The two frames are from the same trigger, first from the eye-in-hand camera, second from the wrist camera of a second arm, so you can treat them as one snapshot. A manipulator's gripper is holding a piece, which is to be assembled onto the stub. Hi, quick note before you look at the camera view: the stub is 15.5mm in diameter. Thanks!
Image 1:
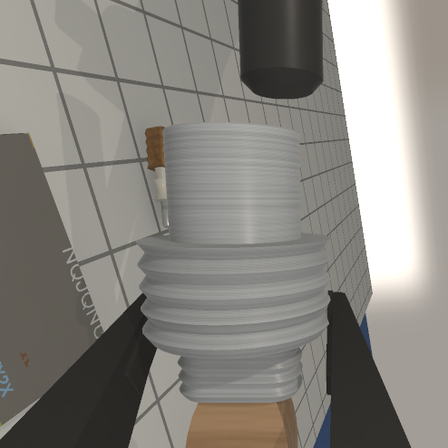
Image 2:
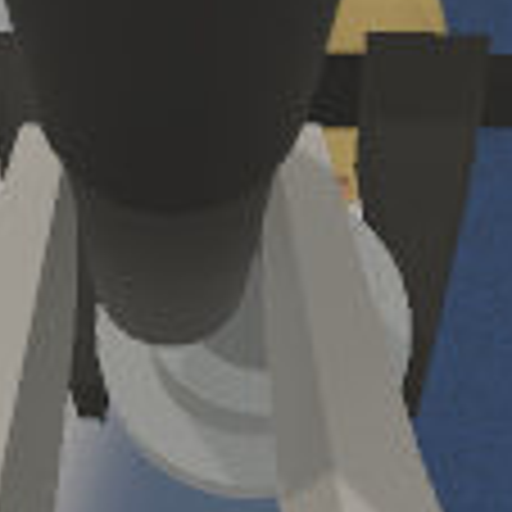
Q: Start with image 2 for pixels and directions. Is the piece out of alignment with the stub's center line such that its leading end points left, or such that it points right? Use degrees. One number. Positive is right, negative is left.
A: -1
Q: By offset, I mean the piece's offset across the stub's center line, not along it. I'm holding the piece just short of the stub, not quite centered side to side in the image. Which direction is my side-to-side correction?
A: Leftward.
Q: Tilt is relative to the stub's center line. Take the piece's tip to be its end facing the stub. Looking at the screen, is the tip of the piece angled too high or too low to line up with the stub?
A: Too high
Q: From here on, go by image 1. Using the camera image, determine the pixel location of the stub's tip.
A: (282, 91)
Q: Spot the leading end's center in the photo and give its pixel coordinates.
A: (233, 133)
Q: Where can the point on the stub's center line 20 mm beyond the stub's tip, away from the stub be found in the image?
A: (285, 197)
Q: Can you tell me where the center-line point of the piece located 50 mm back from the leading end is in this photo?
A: (242, 377)
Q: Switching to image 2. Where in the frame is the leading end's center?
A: (262, 294)
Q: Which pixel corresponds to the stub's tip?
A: (170, 274)
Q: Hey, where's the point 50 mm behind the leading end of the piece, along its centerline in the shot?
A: (244, 369)
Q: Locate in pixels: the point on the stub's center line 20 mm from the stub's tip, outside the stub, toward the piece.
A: (169, 306)
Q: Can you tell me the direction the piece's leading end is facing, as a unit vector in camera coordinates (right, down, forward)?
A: [-0.03, -0.29, -0.96]
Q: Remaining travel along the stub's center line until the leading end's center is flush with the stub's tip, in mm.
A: 7.5 mm
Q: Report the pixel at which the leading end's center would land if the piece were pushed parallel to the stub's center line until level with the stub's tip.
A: (266, 281)
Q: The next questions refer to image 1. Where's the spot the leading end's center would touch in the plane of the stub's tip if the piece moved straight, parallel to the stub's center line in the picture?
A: (231, 92)
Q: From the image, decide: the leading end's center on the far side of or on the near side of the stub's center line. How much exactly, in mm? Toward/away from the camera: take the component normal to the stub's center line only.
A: far side, 2.3 mm
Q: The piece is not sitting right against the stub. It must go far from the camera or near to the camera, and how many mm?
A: Near to the camera, by 2.3 mm.
